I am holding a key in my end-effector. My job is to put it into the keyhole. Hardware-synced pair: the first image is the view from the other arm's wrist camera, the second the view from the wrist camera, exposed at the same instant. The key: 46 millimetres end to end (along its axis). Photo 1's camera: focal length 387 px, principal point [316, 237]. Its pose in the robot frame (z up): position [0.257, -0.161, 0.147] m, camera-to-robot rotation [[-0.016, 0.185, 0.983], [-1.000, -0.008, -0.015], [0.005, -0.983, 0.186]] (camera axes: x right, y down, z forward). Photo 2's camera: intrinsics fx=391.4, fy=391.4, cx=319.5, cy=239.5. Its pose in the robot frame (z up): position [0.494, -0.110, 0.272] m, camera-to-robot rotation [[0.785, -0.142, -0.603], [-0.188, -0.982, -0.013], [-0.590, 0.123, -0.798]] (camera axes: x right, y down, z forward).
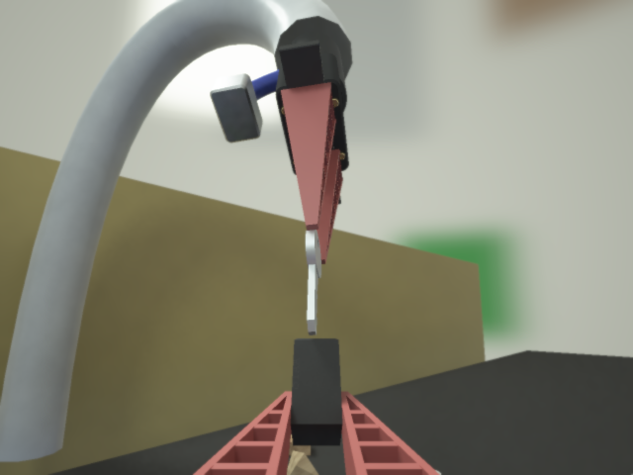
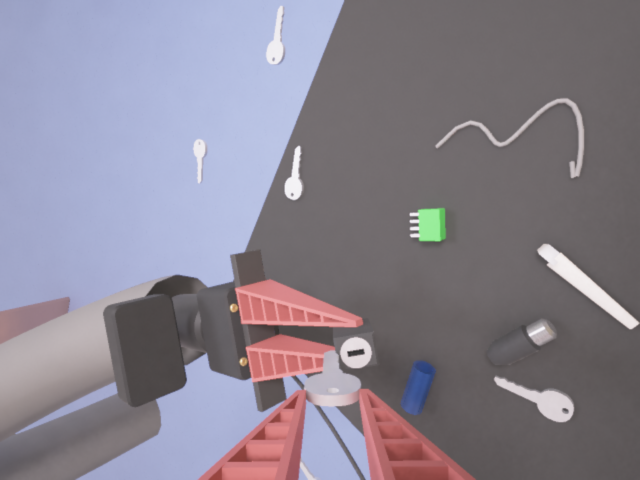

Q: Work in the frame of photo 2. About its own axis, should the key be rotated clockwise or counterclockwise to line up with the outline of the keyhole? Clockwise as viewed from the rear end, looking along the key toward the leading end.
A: Counterclockwise

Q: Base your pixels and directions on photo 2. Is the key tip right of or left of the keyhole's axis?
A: Left
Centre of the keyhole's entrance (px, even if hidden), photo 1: [316, 350]
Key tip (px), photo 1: [312, 333]
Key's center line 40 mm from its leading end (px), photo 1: [313, 247]
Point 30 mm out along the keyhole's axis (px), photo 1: [316, 283]
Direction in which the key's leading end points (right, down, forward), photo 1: [-0.01, 0.70, -0.71]
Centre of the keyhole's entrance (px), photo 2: [355, 352]
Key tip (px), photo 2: [332, 353]
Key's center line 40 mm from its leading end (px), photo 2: [332, 392]
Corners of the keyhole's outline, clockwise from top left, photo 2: [346, 351], [364, 348], [365, 354], [347, 357]
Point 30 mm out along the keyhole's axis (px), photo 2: [361, 379]
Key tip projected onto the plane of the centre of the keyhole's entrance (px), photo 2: [332, 353]
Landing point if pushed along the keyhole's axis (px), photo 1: [312, 334]

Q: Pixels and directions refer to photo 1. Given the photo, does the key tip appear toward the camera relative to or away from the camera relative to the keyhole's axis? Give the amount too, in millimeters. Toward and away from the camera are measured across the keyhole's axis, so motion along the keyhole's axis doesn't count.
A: Toward, 10.0 mm

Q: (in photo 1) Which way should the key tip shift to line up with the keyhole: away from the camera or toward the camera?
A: Away
